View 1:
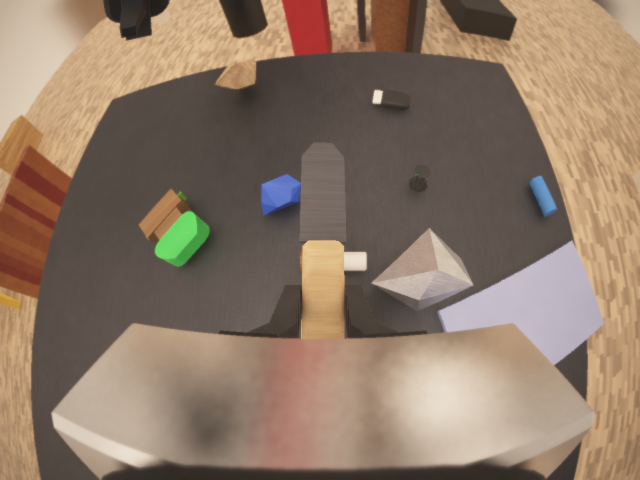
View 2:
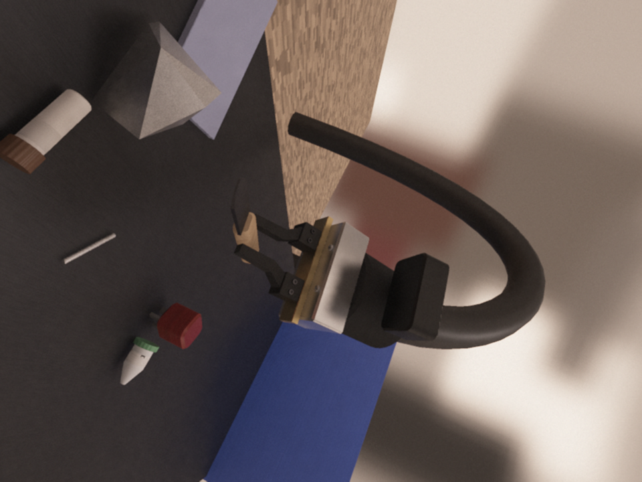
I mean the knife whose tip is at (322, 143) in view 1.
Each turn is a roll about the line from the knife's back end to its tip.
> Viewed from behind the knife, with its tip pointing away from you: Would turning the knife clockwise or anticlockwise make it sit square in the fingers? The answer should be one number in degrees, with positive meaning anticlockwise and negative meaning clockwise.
5

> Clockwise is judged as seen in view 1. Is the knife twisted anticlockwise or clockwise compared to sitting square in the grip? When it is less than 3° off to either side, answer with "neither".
clockwise
